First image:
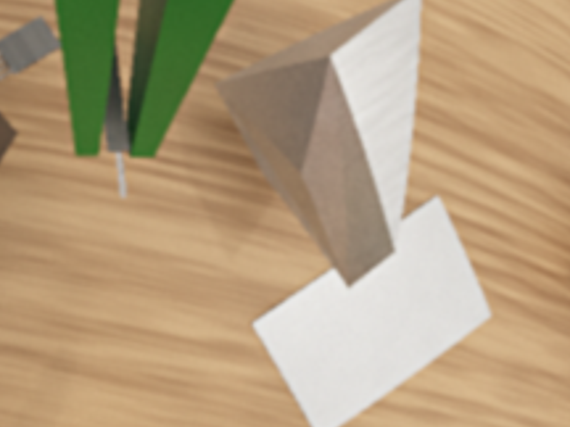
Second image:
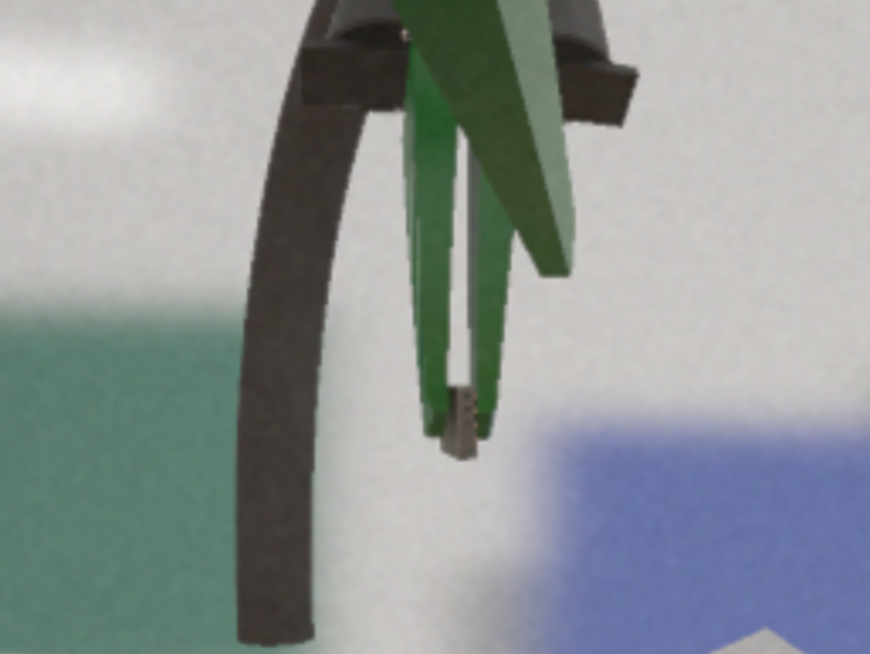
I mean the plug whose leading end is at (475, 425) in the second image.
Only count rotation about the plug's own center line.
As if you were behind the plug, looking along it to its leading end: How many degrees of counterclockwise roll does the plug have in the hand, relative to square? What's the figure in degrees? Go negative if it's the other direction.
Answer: -6

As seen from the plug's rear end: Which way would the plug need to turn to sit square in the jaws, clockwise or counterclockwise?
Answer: counterclockwise

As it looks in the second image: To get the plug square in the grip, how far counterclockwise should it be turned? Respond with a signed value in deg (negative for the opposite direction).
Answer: -6
